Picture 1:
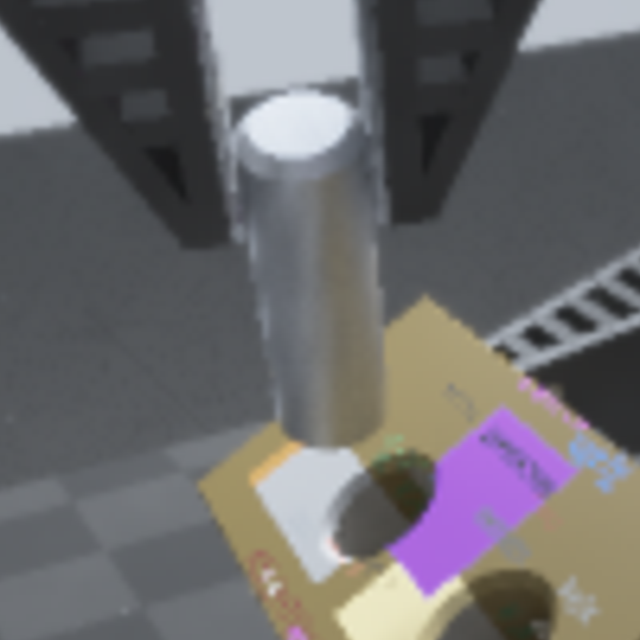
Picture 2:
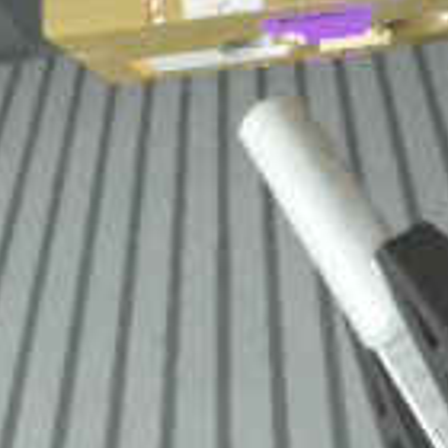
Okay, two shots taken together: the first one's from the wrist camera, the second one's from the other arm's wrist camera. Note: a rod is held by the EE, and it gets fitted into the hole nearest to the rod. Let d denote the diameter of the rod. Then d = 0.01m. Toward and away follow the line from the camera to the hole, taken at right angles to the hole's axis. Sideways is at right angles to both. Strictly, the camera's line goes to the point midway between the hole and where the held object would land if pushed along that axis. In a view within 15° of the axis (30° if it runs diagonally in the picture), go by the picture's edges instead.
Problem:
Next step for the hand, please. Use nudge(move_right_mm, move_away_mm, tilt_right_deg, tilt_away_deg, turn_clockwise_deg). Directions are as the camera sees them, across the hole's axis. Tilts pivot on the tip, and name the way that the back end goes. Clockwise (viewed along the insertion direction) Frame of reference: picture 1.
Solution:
nudge(-1.9, -0.3, -19, 26, 0)
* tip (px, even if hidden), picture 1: (333, 414)
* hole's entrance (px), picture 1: (378, 505)
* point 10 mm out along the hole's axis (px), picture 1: (317, 429)
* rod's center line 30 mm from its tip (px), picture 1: (301, 155)
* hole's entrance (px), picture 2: (262, 45)
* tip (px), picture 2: (267, 111)
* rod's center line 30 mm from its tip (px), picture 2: (392, 305)
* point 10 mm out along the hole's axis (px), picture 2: (270, 113)
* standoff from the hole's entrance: 10.0 mm
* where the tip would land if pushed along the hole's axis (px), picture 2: (259, 42)
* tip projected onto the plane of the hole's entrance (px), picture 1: (393, 490)
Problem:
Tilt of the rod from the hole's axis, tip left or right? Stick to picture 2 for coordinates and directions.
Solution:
left
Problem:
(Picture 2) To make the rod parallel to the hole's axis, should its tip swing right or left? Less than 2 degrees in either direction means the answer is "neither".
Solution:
right
